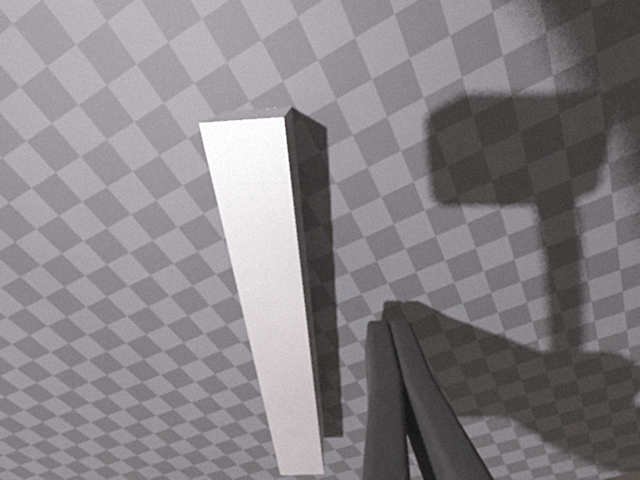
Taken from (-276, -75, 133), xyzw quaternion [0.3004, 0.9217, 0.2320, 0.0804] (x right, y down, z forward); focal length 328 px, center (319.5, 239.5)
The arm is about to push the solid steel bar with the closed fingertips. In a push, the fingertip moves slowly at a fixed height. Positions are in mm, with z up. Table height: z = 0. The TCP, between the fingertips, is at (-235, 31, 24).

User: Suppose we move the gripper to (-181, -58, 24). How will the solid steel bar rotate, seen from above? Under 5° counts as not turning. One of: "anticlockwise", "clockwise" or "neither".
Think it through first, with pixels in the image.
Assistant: The push goes from (386, 338) to (156, 263).
In the image, it goes mostly left.
The center of mass is at (284, 331). Projected to the push's height, it's at (282, 345).
The push's line passes above the center of mass.
Pushing left, above the center of mass, turns it counterclockwise.
Answer: anticlockwise
